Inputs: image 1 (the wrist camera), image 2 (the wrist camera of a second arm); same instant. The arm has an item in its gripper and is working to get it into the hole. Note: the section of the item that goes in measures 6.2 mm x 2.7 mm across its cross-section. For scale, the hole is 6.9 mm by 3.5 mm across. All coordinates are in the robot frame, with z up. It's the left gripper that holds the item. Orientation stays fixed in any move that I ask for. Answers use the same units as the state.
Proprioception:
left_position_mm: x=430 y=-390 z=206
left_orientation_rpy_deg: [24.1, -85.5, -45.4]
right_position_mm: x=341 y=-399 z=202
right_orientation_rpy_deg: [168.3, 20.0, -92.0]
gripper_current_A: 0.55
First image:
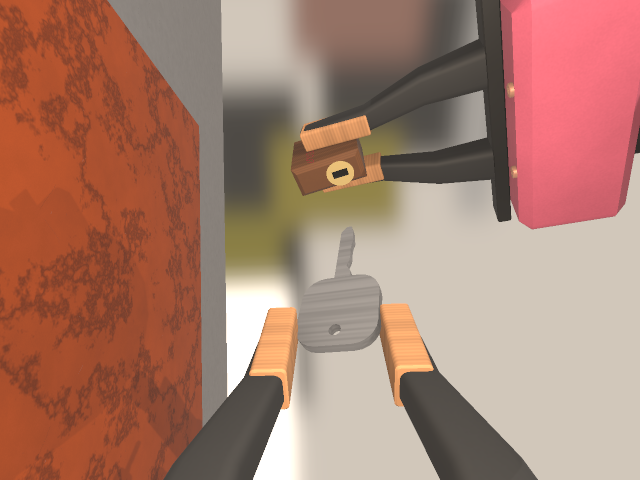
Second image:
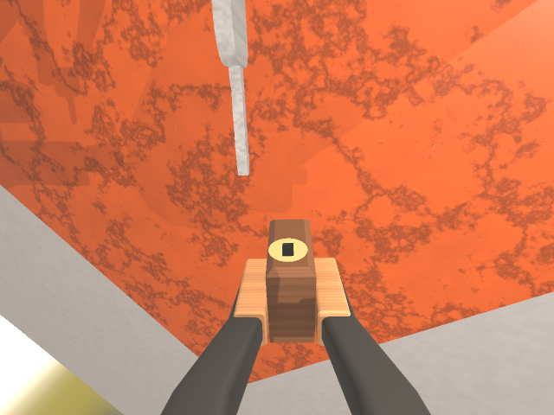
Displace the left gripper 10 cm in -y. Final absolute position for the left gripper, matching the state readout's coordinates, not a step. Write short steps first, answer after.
Now at x=430 y=-390 z=206
Move by x=0 y=-100 z=0
x: 430 + 0 = 430
y: -390 - 100 = -490
z: 206 + 0 = 206
So: x=430 y=-490 z=206
